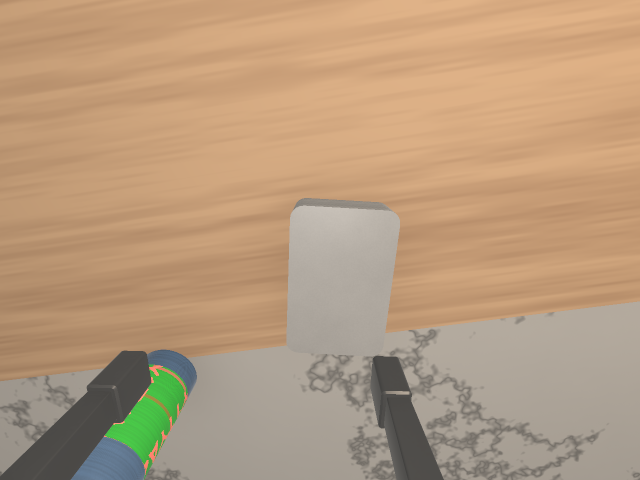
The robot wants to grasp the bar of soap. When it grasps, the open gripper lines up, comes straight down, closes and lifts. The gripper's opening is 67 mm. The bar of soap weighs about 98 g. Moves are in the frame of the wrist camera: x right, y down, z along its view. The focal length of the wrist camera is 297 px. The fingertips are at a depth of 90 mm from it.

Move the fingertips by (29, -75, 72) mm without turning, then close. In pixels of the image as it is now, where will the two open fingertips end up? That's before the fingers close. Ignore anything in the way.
(279, 173) and (402, 176)

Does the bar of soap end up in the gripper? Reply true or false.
false

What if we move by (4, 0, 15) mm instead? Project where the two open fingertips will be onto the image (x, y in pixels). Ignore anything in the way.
(186, 349) and (375, 353)

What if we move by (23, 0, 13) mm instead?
(238, 351) and (431, 355)
